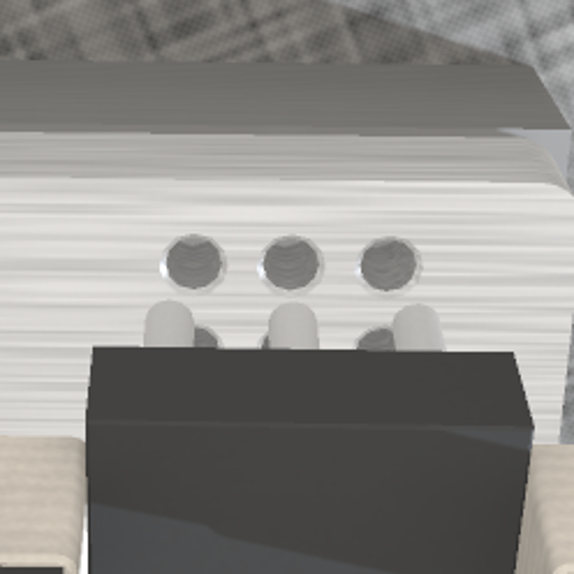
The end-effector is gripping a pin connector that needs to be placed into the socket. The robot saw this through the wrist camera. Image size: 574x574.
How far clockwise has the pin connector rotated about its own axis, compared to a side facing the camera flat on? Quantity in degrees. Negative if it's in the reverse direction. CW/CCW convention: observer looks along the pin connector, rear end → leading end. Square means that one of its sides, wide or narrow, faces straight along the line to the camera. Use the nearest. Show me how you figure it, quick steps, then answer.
Across its leading end, its midline runs from (152, 373) to (427, 377)
Square to the camera, that would run from (153, 385) to (428, 365)
So it's rolled about 6° clockwise
Final answer: 6
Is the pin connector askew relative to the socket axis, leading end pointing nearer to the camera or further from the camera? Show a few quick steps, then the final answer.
Leading end at (290, 375)
20 mm back along its center line: (298, 492)
If it were straight, that would be at (301, 473)
The difference has a component of 19.4 px further from the camera
At about 9.78 px/mm, that's 19.4 / 9.78 = 2.0 mm
Its rear end leans asin(2.0 / 20) = 6° that way, so its leading end points nearer to the camera
Final answer: nearer
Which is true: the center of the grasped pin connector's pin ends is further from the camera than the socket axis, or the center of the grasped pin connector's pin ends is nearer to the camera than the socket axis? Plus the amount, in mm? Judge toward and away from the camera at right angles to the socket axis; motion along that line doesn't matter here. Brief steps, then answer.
Leading end at (290, 375), socket at (289, 311)
Gap along the axis ≈ 44.7 mm
Pushed straight in, it lands at (271, 215)
Its miss has a component of 97.5 px nearer to the camera
Scale that way ≈ 7.53 px/mm
Offset = 97.5 / 7.53 = 12.9 mm
Final answer: nearer, 12.9 mm
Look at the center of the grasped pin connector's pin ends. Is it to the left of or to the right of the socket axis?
left
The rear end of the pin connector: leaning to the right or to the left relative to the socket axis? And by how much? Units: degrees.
left, 1°
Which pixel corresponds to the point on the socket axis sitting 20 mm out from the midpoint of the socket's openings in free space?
(298, 381)
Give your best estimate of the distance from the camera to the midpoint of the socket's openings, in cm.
22.5 cm
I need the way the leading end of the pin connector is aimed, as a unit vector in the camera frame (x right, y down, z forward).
[0.02, -0.52, 0.85]
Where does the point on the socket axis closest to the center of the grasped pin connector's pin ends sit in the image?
(311, 487)
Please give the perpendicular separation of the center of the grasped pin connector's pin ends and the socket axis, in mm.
13.0 mm
